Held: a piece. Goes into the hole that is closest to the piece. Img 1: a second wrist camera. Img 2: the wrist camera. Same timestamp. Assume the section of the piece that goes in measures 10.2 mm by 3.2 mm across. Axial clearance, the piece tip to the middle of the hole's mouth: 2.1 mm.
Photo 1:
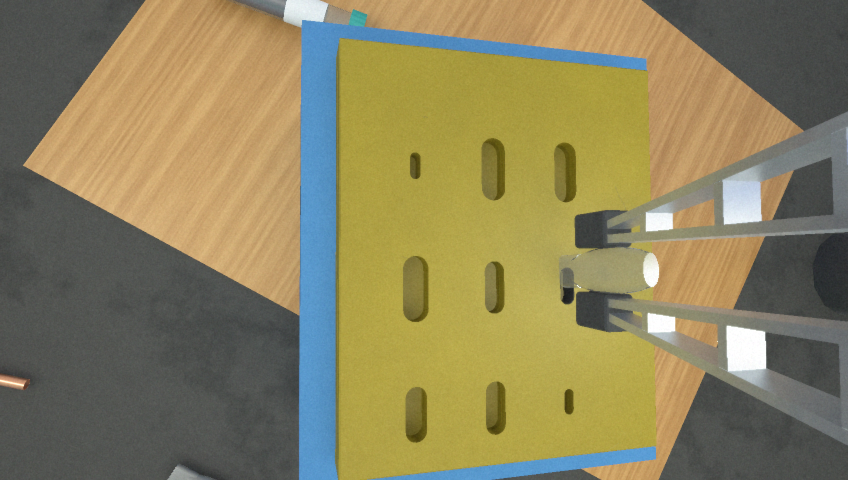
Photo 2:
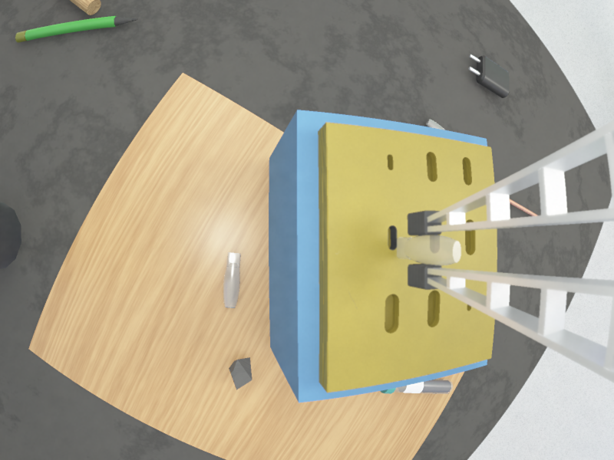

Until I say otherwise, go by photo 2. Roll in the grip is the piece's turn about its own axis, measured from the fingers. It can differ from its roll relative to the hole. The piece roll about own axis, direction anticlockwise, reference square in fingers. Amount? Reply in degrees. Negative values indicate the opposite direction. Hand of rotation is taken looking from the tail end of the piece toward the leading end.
0
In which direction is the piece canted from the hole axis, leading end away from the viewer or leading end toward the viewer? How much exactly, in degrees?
2° toward
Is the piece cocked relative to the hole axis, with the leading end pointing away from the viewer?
No
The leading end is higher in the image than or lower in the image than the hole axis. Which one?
Lower
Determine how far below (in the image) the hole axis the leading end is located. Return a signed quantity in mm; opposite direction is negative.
4.9
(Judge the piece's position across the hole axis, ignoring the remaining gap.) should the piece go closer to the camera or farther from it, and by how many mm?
closer to the camera, 2.5 mm
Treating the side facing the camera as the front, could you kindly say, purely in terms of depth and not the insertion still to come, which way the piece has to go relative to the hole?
Toward the front
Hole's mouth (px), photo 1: (567, 285)
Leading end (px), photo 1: (563, 271)
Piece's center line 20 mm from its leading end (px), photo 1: (598, 270)
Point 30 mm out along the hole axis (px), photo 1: (626, 291)
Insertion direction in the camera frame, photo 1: [-0.25, 0.04, 0.97]
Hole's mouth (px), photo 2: (392, 237)
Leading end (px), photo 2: (399, 247)
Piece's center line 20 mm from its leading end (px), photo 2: (423, 249)
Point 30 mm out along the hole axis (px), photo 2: (427, 236)
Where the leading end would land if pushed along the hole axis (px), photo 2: (397, 247)
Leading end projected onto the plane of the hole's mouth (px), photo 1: (559, 271)
